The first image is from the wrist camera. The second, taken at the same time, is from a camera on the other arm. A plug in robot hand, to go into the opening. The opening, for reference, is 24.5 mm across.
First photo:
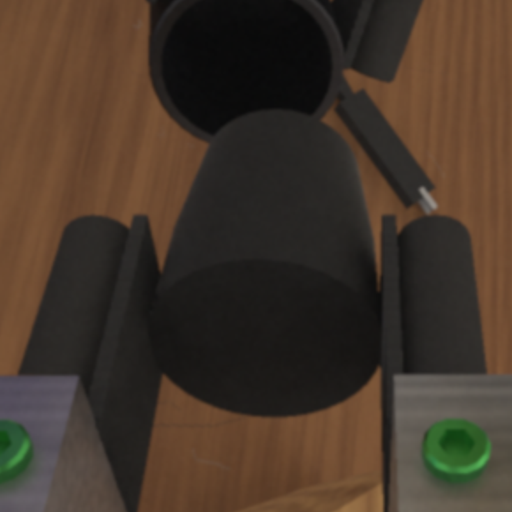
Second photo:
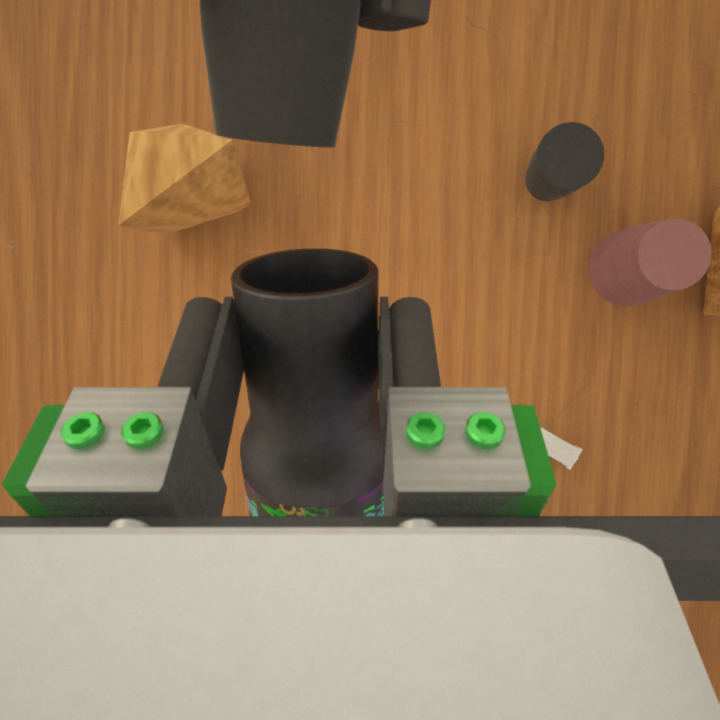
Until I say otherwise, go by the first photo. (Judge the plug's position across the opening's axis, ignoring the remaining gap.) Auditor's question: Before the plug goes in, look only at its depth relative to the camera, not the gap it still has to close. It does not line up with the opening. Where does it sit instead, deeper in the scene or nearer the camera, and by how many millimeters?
Deeper in the scene, 2.5 mm
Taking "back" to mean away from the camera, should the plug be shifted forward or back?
forward
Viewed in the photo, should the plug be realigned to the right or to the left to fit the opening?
Left
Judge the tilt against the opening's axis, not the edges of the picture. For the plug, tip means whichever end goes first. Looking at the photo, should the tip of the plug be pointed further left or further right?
It should be pointed further left.
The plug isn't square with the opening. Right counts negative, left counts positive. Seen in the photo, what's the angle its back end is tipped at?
8°
